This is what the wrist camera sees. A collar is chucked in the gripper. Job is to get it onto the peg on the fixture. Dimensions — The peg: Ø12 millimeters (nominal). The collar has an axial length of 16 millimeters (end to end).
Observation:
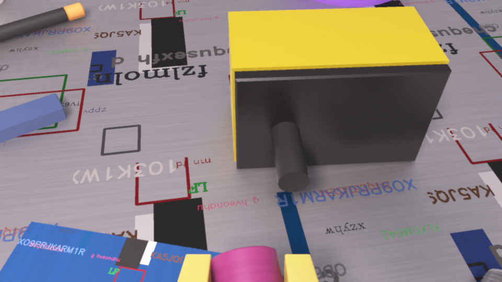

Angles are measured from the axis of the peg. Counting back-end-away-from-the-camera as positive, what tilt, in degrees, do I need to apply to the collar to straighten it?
-15 degrees

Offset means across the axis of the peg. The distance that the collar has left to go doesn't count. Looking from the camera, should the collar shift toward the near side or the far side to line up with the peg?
Far side

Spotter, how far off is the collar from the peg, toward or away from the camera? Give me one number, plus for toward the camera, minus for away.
+10.4 mm

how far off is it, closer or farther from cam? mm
closer, 10.4 mm

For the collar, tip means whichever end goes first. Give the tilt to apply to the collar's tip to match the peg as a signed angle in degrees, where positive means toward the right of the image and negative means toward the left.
+4°

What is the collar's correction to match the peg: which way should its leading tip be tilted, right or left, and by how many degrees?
Right, 4 degrees

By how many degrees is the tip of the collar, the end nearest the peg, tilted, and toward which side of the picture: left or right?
4° to the left

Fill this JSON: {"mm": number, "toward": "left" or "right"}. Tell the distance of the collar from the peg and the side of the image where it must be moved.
{"mm": 19.9, "toward": "right"}

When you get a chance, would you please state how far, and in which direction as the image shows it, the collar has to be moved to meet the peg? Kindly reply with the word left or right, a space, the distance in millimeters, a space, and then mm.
right 19.9 mm
